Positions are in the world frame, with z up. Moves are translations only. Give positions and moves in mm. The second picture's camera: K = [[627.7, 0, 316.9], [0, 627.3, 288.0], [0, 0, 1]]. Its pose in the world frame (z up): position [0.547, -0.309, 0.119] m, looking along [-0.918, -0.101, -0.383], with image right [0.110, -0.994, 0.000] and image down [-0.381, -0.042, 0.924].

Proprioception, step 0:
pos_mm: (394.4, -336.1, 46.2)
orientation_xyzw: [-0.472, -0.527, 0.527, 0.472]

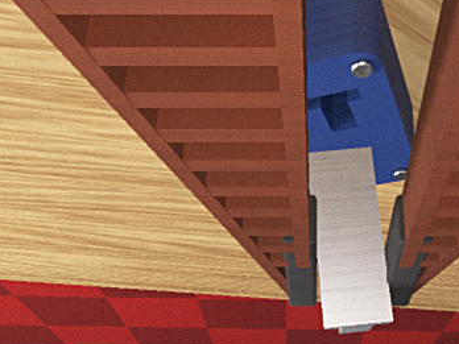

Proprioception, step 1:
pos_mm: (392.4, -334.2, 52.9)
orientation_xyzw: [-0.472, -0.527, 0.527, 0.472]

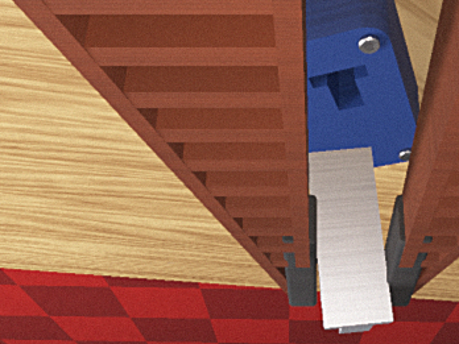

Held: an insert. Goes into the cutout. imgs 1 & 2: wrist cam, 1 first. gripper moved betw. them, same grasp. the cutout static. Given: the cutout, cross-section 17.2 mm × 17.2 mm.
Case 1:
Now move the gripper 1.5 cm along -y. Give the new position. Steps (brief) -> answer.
Now at (392.4, -334.2, 52.9)
Move by (0.0, -15.0, 0.0)
x: 392.4 + 0.0 = 392.4
y: -334.2 - 15.0 = -349.2
z: 52.9 + 0.0 = 52.9
Answer: (392.4, -349.2, 52.9)

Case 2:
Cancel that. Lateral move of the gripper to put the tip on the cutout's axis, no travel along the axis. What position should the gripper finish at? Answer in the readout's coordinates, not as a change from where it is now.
(384.3, -337.8, 52.9)
